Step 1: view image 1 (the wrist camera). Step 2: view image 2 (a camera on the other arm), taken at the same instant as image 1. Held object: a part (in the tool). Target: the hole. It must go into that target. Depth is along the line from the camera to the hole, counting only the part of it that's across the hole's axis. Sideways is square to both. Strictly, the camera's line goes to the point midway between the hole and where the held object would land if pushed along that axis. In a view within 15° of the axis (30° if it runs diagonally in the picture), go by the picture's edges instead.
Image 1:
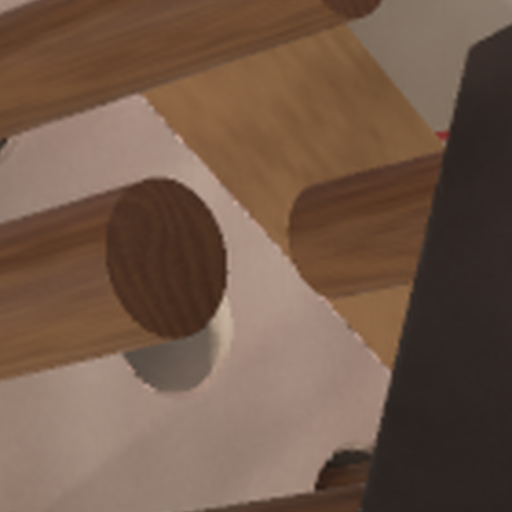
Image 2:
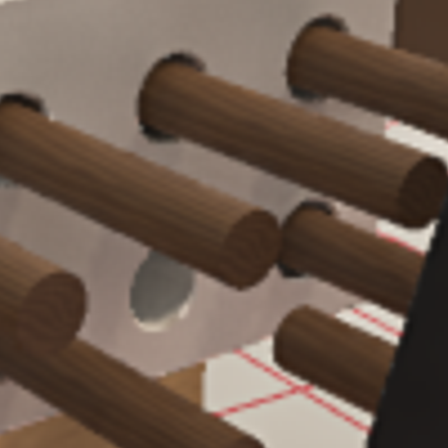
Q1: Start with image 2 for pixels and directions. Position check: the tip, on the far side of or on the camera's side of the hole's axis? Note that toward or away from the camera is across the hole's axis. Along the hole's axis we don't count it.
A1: Far side

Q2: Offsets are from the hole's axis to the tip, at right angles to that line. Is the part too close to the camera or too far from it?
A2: Too far
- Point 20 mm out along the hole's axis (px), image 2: [273, 340]
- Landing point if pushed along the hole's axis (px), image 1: [150, 286]
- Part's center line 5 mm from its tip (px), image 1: [376, 229]
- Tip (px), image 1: [329, 240]
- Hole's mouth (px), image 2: [165, 286]
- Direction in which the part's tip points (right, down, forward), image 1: [-0.80, 0.25, 0.54]
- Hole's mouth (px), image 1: [174, 320]
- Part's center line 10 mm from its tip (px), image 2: [357, 367]
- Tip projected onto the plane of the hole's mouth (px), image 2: [185, 283]
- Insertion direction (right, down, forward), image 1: [-0.80, 0.27, 0.53]
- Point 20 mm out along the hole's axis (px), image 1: [347, 278]
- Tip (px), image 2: [297, 338]

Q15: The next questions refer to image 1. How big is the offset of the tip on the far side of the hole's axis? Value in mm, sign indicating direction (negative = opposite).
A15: -1.9
